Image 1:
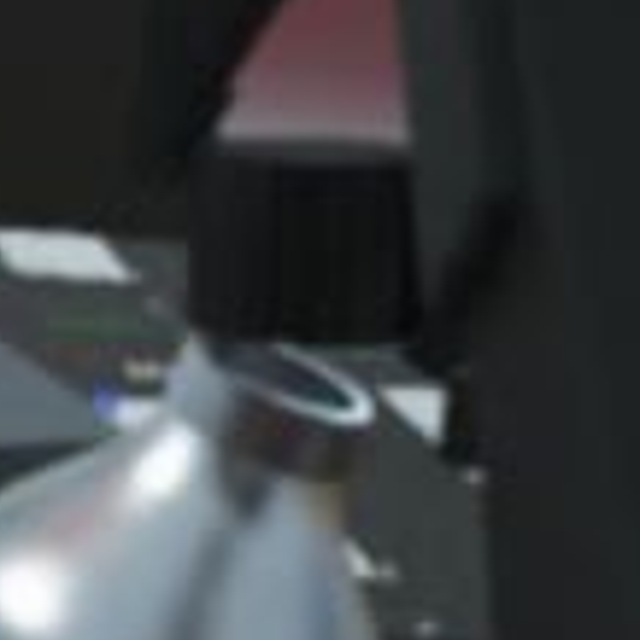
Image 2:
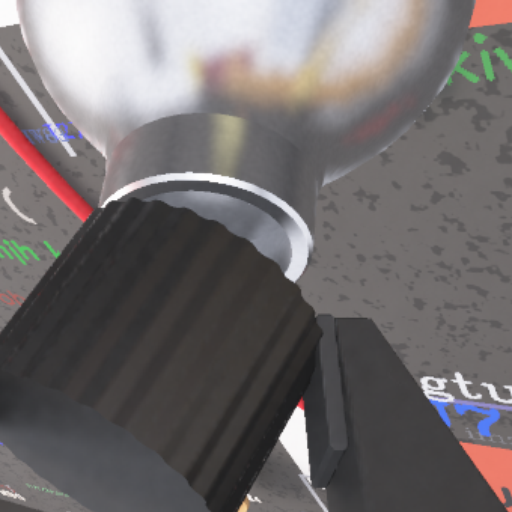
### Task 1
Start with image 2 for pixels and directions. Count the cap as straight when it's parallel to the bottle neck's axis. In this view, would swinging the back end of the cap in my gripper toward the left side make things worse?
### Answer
Yes
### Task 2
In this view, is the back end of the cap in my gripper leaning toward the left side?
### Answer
Yes
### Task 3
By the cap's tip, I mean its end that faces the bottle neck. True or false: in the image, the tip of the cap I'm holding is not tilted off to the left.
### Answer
True
